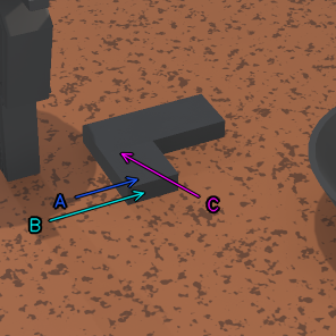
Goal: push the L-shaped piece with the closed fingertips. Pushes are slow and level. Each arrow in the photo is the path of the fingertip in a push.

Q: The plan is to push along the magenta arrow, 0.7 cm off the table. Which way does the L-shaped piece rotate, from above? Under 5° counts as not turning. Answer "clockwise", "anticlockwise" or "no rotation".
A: clockwise
